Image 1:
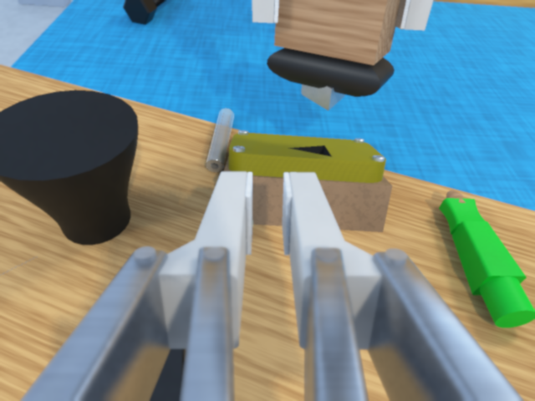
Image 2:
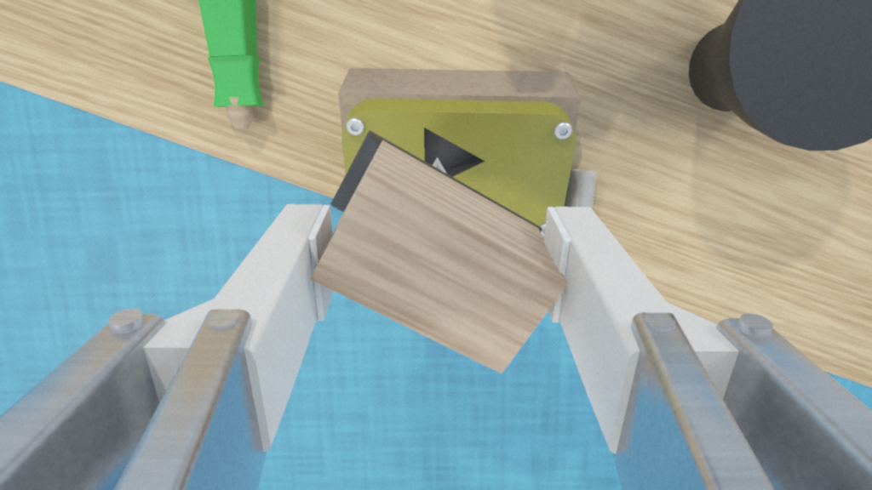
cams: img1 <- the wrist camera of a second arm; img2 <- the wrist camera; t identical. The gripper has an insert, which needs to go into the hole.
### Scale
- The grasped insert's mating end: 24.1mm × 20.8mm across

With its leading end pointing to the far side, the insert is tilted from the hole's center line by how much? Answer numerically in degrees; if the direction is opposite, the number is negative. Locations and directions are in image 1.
15

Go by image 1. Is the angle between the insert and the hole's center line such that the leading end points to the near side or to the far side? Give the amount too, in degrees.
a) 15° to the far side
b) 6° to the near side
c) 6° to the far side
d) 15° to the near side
a

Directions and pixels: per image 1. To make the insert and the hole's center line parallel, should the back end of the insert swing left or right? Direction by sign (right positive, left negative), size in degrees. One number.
-1

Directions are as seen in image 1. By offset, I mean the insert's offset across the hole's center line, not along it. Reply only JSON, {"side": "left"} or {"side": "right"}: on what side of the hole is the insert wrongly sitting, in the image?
{"side": "right"}

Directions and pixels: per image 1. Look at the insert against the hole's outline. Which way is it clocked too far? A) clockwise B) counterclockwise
A
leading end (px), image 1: [324, 100]
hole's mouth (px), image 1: [314, 149]
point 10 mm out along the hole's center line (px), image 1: [316, 131]
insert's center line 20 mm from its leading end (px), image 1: [330, 61]
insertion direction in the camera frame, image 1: [-0.07, 0.93, 0.37]
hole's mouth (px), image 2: [444, 160]
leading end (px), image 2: [437, 198]
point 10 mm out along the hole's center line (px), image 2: [444, 174]
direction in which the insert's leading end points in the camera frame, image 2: [-0.01, -0.37, 0.93]
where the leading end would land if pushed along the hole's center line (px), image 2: [438, 159]
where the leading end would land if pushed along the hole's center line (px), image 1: [318, 150]
